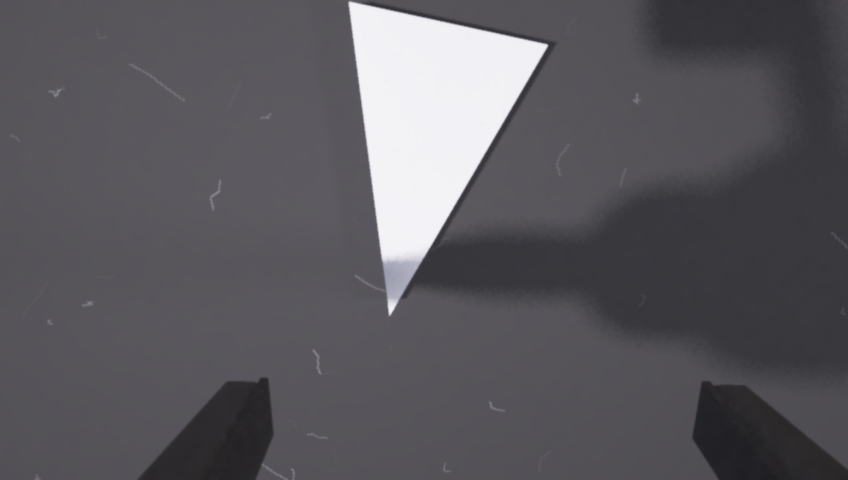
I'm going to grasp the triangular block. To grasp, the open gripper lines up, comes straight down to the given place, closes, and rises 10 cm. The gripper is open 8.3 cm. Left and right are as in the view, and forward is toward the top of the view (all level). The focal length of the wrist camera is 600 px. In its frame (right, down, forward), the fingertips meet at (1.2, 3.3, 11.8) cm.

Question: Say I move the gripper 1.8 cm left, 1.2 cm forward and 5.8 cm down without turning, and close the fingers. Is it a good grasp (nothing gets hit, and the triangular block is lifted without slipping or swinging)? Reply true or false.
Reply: false
